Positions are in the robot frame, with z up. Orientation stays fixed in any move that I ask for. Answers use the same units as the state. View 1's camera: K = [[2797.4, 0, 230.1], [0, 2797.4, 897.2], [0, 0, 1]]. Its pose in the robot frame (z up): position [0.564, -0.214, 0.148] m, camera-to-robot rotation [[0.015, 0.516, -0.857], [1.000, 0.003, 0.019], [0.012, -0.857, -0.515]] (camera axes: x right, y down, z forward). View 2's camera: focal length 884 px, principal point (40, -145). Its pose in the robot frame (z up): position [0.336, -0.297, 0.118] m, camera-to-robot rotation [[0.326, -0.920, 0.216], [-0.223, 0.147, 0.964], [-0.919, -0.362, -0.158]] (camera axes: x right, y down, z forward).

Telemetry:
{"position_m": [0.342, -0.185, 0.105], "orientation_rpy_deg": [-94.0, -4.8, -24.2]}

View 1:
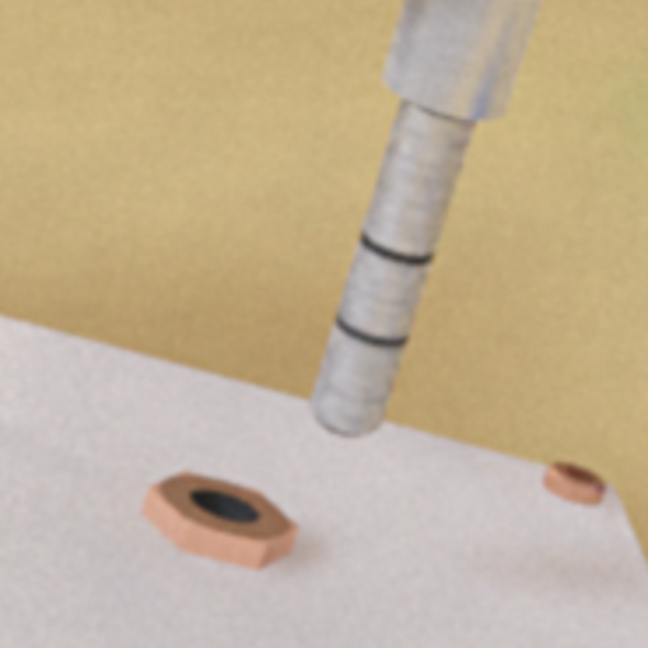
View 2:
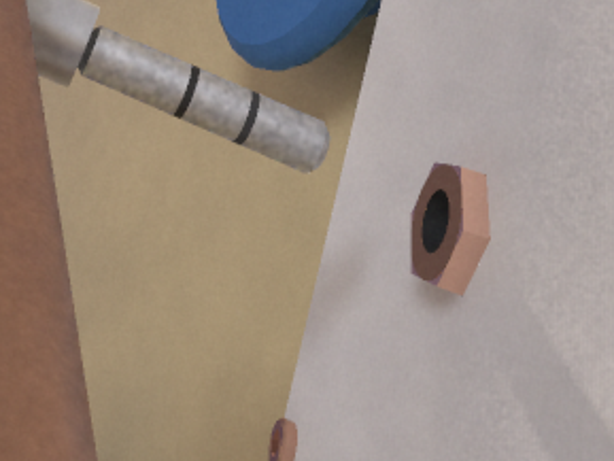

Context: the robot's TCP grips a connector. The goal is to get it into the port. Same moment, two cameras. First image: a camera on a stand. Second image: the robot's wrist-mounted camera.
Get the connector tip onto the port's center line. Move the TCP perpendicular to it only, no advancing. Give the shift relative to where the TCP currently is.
[-0.003, -0.007, 0.002]
